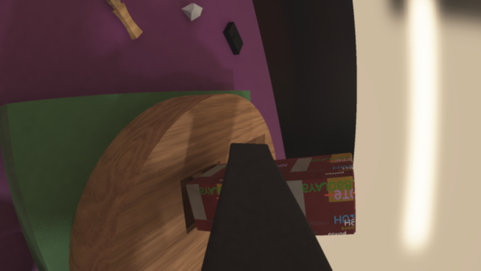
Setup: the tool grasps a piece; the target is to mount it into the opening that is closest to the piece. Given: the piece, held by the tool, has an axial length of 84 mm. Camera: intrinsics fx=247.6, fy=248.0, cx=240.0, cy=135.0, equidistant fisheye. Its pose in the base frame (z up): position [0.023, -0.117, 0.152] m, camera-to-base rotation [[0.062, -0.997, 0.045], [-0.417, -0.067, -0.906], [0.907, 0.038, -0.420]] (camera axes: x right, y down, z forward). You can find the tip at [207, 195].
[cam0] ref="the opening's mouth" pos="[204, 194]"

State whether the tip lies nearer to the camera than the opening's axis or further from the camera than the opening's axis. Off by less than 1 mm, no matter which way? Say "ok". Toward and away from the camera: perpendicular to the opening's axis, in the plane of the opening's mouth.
Nearer
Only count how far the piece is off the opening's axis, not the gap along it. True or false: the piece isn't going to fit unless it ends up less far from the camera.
False
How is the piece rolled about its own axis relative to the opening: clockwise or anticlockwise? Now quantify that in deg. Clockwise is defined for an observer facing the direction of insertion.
Anticlockwise, 1°
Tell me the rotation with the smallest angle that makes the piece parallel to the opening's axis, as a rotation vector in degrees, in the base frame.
[0, -9, 0]
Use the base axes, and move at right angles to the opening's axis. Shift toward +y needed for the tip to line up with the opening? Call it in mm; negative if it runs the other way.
-3.2
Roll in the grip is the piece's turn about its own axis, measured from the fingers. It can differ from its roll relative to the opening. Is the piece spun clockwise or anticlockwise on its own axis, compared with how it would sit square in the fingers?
Clockwise
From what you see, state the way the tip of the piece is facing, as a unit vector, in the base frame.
[-0.15, -0.01, -0.99]
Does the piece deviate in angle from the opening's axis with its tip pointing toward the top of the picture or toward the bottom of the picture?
Down
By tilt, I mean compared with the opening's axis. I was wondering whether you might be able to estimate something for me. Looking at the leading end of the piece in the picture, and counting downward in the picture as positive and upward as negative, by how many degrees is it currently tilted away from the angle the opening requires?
+8°
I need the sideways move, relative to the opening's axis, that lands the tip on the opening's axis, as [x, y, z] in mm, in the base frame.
[-1.1, -3.2, 0.0]
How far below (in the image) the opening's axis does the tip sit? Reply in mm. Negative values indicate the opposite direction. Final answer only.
-0.3
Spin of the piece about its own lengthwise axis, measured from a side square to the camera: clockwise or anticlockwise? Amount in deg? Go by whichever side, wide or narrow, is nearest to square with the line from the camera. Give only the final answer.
Anticlockwise, 23°
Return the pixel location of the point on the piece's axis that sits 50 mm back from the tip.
[289, 193]
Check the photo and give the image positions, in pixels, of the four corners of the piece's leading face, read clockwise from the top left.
[185, 185], [217, 165], [225, 202], [196, 228]
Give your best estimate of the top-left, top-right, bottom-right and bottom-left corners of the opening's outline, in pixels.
[182, 182], [219, 163], [221, 203], [188, 229]
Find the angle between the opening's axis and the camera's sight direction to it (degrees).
58°
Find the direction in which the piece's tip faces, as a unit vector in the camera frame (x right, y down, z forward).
[-0.90, 0.11, 0.42]
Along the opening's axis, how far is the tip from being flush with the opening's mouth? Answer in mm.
4.3 mm
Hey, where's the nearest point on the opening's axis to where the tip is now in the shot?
[210, 195]
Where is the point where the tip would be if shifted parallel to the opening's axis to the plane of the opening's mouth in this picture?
[201, 193]
